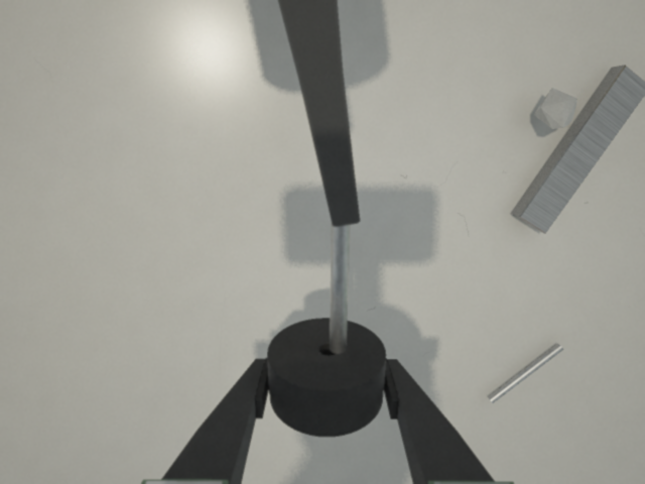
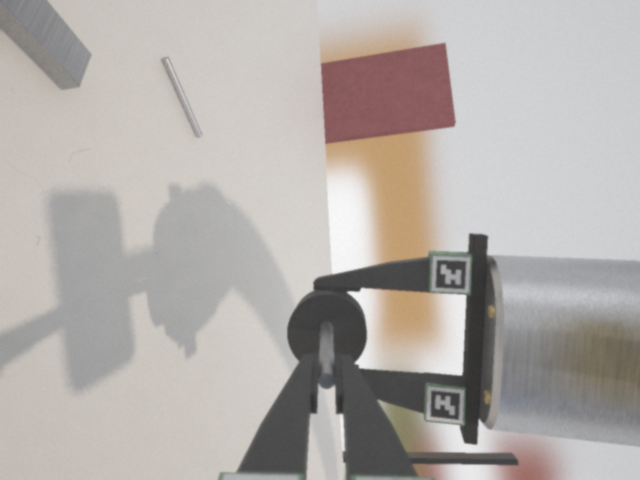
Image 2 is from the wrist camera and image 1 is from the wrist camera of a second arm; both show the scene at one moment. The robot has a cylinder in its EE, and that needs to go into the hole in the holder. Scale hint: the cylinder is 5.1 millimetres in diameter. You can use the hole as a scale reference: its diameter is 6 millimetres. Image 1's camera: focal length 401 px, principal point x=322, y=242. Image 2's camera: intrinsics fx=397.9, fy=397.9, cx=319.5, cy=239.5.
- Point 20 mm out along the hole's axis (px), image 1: x=329, y=290
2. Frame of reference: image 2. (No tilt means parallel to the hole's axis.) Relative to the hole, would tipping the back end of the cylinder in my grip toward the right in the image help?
No
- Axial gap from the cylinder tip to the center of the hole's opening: 0.3 mm
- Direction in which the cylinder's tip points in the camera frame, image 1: [0.00, 0.91, 0.42]
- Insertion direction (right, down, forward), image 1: [0.00, 0.93, 0.36]
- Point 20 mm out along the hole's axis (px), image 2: x=323, y=348
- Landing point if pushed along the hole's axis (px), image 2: x=326, y=326
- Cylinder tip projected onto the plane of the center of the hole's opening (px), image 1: x=337, y=348
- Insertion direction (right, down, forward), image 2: [0.08, -0.08, 0.99]
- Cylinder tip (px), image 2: x=326, y=326
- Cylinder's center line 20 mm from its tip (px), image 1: x=339, y=291
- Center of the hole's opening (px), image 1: x=328, y=348
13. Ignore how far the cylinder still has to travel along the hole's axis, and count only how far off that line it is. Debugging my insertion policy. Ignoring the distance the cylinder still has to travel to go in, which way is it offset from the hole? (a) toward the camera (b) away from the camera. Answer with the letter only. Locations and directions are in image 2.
a
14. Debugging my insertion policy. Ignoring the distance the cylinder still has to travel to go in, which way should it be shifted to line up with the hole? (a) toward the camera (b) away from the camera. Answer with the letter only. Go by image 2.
b
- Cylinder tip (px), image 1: x=337, y=348
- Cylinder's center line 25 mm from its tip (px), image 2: x=326, y=346
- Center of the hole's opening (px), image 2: x=326, y=333
